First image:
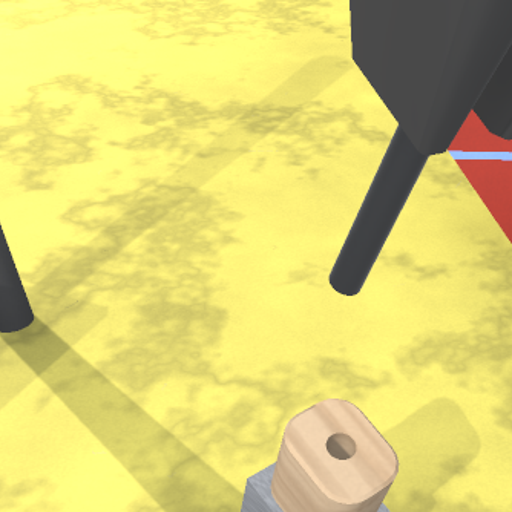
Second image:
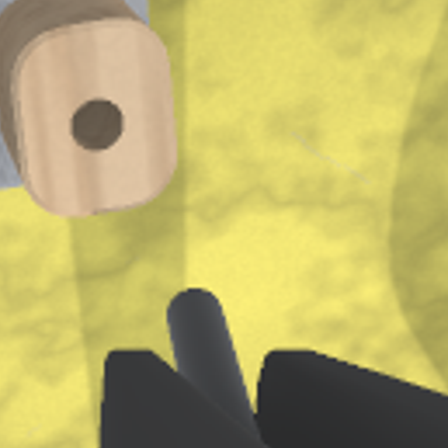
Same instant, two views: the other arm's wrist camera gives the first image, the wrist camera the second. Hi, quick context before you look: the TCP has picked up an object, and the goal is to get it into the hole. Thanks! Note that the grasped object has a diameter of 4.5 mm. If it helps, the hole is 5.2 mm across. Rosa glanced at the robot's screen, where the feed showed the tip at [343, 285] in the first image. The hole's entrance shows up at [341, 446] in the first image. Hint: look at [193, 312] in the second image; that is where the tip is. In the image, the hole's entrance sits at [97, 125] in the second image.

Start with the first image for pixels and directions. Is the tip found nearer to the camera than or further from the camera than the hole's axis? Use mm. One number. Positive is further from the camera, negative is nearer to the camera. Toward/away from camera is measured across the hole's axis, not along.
3
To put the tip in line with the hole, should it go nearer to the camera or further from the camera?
Nearer
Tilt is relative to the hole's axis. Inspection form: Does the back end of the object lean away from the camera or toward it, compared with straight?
The back end leans 4° away from the camera.
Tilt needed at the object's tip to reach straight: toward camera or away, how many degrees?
Away, 4°
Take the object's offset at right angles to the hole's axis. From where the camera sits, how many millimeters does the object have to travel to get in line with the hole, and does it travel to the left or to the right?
7 mm, to the right
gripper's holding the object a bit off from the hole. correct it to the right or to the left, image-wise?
to the right
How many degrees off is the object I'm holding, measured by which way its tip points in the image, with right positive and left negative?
-7°
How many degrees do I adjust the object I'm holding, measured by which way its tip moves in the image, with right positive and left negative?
7°
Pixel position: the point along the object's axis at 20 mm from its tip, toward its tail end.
[399, 170]
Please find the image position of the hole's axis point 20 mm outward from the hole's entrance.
[366, 380]
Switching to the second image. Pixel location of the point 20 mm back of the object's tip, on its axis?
[214, 395]
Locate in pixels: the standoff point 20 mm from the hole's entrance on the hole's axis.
[133, 179]
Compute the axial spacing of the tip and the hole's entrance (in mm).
34 mm
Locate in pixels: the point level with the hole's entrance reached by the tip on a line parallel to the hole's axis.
[122, 198]
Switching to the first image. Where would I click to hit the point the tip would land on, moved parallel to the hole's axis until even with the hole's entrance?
[305, 417]
